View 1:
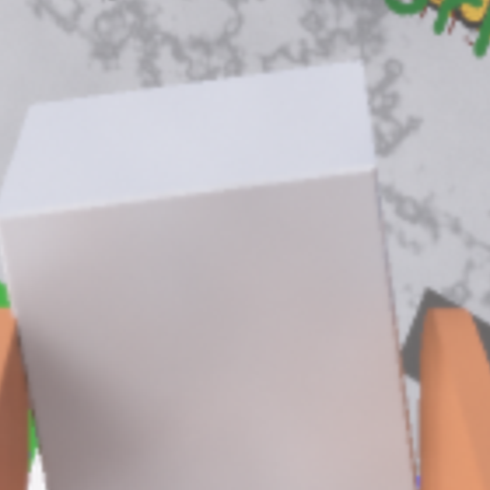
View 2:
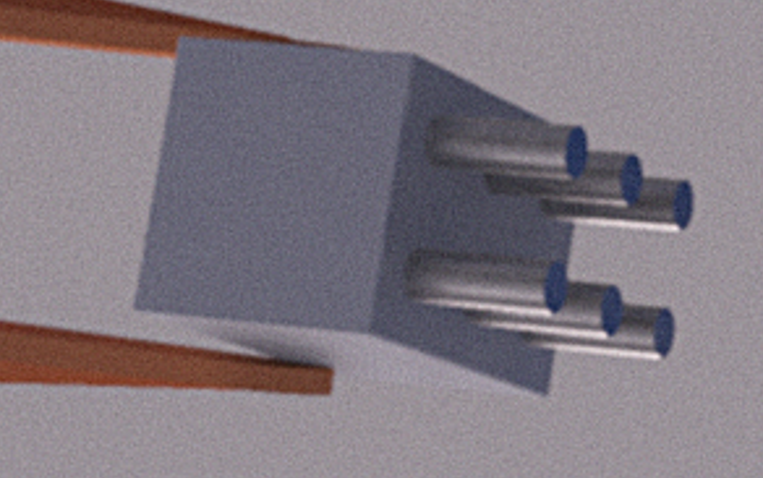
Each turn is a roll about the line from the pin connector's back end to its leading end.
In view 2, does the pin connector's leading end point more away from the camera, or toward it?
toward
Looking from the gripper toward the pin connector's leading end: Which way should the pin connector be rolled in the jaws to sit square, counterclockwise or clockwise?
clockwise
